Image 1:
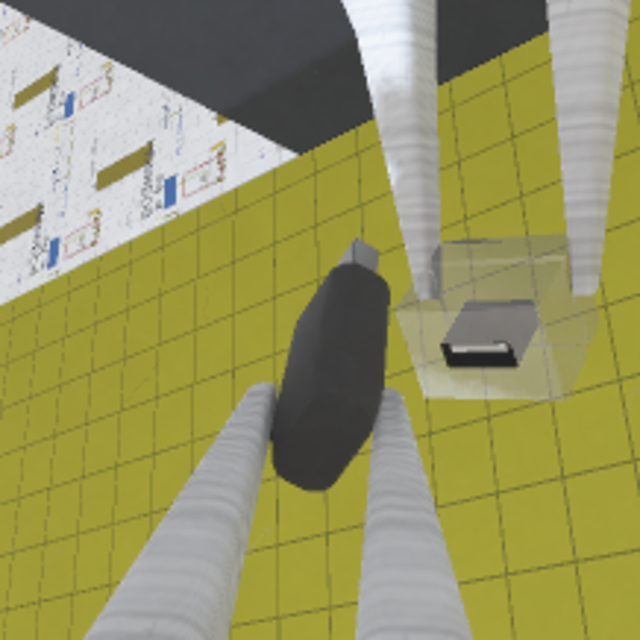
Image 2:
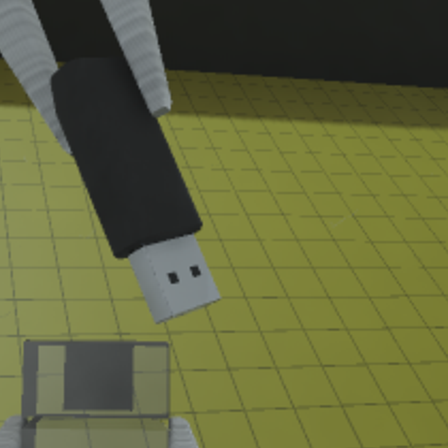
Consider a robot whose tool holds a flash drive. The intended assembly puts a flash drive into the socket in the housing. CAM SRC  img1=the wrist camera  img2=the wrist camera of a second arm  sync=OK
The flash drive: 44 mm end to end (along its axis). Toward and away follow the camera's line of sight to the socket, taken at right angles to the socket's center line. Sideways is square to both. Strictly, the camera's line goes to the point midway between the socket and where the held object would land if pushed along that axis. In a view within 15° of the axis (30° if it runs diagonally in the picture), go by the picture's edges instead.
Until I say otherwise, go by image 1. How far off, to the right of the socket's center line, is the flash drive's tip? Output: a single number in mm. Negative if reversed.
-24
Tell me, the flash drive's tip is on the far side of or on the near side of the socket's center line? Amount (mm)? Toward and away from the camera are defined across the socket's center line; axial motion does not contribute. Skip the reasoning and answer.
Near side, 3 mm
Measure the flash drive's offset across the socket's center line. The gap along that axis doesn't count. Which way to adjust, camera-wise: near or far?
Far.
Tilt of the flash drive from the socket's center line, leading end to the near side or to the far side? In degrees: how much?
Far side, 17°
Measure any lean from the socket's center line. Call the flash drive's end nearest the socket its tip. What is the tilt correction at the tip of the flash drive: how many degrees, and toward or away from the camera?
17° toward the camera
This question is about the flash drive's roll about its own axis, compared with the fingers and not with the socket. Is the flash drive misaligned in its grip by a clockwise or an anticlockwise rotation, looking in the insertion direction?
Clockwise
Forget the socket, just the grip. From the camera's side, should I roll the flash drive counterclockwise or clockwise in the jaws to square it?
counterclockwise
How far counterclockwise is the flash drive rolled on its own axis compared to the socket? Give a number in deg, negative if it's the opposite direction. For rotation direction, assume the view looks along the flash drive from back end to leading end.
+41
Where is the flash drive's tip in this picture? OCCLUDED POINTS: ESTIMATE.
[348, 272]
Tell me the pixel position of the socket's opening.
[478, 355]
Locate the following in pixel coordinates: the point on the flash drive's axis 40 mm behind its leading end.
[325, 423]
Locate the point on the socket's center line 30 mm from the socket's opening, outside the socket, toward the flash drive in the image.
[405, 487]
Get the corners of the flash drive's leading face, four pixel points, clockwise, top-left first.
[355, 236], [380, 250], [340, 308], [316, 294]
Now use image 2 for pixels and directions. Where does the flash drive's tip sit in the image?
[189, 312]
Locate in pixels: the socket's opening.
[99, 343]
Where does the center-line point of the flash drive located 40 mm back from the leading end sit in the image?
[96, 91]
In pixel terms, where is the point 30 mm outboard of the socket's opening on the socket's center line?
[102, 184]
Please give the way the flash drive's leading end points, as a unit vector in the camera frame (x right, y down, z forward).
[0.38, 0.91, -0.17]
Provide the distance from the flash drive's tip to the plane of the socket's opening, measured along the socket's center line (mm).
4 mm
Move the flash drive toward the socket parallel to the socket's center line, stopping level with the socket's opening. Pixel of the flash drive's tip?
[189, 337]
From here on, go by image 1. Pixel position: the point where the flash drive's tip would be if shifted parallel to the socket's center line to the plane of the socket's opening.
[358, 259]
